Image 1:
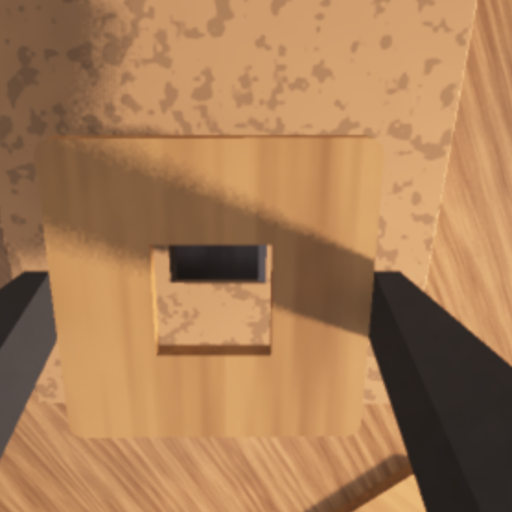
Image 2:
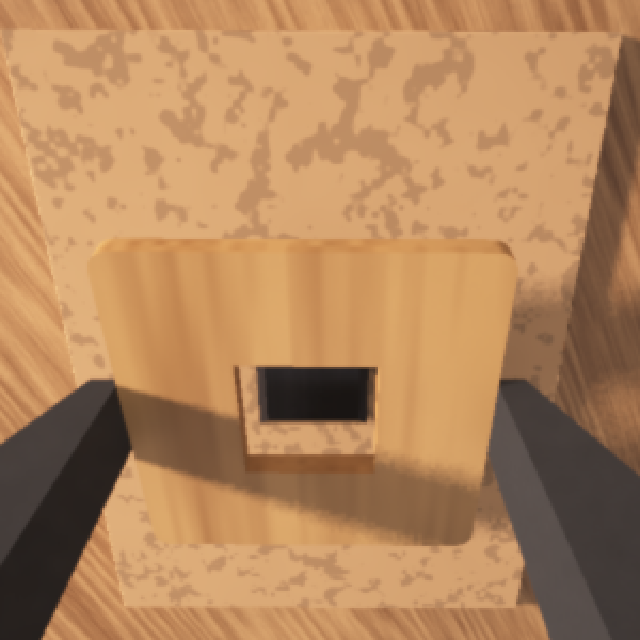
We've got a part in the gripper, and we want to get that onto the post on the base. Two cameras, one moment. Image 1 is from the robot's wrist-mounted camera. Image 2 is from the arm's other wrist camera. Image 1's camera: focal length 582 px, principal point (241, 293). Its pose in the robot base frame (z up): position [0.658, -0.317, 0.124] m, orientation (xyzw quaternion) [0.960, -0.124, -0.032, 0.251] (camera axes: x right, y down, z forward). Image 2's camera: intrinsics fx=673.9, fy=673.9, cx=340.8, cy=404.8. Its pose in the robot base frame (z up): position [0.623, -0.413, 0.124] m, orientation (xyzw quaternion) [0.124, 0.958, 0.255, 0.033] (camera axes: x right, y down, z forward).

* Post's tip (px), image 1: (217, 242)
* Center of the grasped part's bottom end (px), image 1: (213, 293)
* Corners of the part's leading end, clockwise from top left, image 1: (40, 135), (379, 134), (355, 422), (76, 424)
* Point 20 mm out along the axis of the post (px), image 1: (212, 292)
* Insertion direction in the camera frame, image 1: [0.00, -0.49, 0.87]
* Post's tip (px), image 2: (312, 380)
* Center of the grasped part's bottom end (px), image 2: (309, 404)
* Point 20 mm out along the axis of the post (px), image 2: (307, 442)
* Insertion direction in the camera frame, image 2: [0.00, -0.50, 0.87]
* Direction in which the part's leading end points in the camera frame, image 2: [0.01, -0.61, 0.79]
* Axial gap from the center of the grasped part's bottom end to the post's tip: 14 mm
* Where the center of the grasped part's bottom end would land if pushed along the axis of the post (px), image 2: (313, 363)
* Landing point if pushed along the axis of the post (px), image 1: (216, 257)
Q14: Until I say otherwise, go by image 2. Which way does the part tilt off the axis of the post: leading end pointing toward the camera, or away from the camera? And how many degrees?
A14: 8° toward
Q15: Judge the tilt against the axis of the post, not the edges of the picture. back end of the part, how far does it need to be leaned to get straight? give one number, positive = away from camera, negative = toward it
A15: -8°
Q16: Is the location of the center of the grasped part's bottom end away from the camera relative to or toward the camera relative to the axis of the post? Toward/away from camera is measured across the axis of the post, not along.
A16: Toward
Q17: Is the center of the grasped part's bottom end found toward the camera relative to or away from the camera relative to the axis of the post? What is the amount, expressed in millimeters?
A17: 3 mm toward
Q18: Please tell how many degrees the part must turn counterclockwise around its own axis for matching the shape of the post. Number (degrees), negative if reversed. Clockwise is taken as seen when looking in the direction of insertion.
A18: 0
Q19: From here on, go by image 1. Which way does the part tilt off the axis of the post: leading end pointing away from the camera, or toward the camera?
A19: Away
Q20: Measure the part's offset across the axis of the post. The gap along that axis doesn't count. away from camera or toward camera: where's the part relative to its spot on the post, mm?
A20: away from camera, 3 mm
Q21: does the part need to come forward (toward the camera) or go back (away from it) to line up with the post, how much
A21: forward, 3 mm
